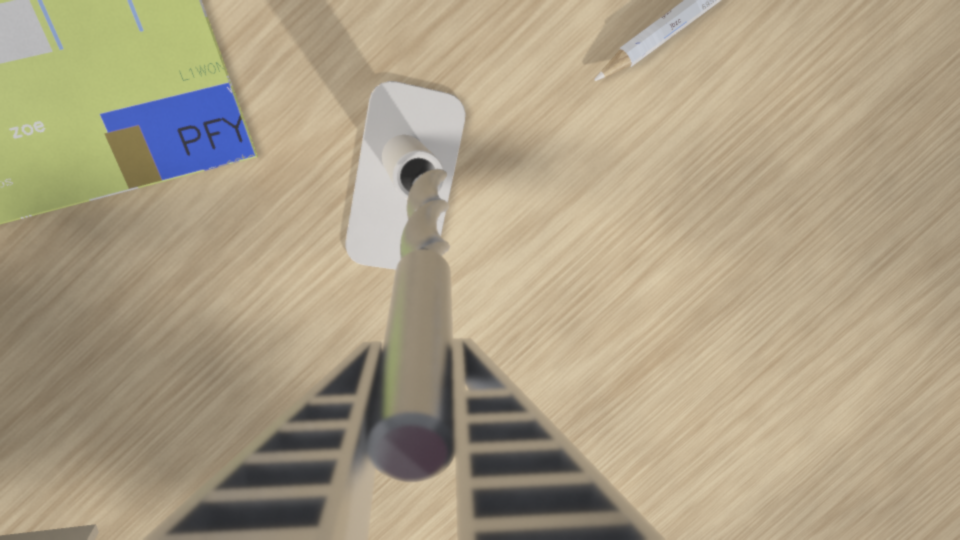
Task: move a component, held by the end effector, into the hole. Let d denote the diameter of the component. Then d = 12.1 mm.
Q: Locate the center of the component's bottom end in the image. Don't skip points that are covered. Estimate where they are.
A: (429, 179)
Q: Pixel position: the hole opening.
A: (419, 176)
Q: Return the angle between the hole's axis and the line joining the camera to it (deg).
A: 13°
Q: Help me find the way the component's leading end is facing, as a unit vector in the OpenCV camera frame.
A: [-0.06, -0.41, 0.91]
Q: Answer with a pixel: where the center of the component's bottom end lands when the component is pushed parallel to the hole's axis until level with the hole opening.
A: (426, 176)
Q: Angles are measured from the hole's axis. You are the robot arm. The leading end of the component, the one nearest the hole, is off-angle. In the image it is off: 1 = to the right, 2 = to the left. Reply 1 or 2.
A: 1
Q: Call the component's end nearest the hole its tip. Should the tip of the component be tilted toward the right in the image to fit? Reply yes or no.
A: no
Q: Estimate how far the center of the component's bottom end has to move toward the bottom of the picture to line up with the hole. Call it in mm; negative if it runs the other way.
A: +0.1
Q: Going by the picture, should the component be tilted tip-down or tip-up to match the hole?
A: tip-down
